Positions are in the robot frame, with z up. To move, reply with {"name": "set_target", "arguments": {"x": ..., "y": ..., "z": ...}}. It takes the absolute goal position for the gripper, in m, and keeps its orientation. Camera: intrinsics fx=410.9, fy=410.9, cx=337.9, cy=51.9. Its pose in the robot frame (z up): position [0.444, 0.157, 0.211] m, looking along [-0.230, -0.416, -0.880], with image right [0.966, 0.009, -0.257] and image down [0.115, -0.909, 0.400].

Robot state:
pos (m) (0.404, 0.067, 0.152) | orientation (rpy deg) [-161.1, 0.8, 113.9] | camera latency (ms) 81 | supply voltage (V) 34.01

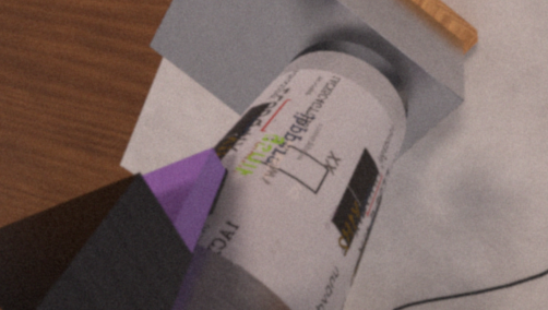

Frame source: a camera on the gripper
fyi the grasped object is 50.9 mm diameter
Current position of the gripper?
(0.404, 0.067, 0.152)
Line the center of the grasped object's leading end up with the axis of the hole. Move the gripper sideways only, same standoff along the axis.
{"name": "set_target", "arguments": {"x": 0.402, "y": 0.064, "z": 0.152}}
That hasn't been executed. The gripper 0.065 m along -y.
{"name": "set_target", "arguments": {"x": 0.404, "y": 0.002, "z": 0.152}}
